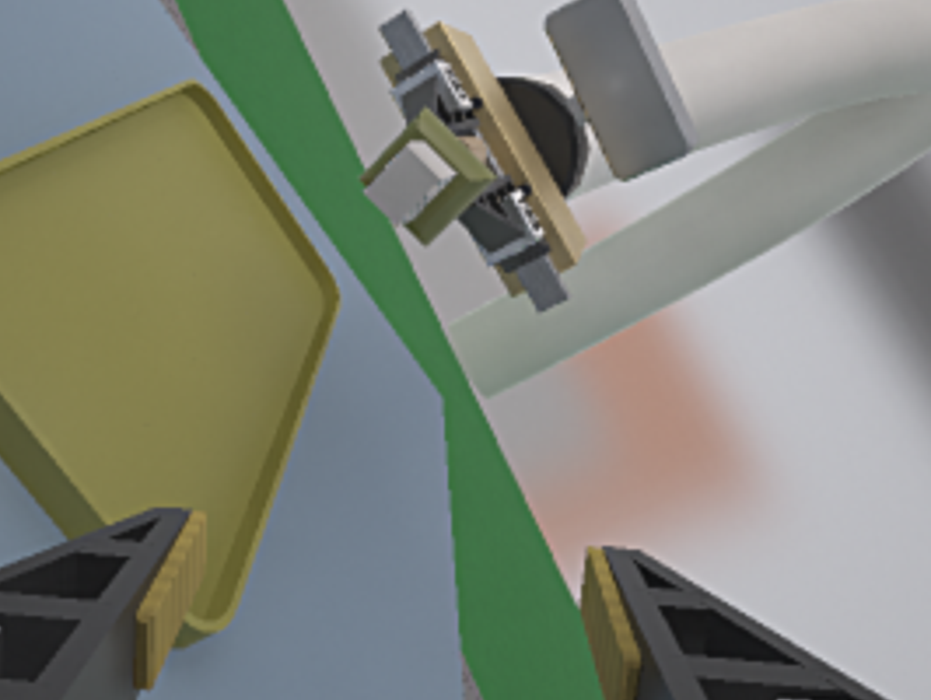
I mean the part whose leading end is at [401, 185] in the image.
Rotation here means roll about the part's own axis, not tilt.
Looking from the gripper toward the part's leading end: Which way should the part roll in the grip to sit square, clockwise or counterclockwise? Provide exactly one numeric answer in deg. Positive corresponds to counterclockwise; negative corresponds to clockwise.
+16

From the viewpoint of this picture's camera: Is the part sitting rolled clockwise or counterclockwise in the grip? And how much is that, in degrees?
counterclockwise, 16 deg

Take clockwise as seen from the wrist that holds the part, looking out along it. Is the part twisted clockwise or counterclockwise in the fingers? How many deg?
clockwise, 16 deg

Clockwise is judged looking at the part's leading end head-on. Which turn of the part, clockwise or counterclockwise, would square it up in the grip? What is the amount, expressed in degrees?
clockwise, 16 deg
